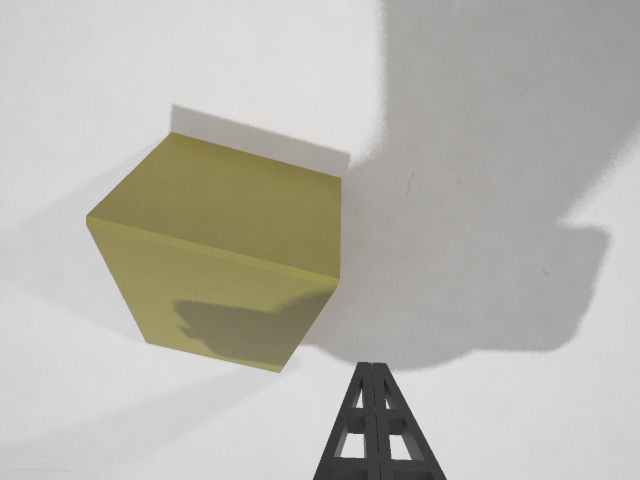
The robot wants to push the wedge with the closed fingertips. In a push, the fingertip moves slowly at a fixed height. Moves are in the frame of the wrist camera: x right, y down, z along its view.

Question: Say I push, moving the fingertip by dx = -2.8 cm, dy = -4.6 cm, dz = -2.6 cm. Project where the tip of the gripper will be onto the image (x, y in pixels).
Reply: (265, 205)

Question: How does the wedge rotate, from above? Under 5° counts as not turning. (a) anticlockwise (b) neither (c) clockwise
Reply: a

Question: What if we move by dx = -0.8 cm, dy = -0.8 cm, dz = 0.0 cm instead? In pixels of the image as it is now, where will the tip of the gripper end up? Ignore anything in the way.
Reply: (344, 342)
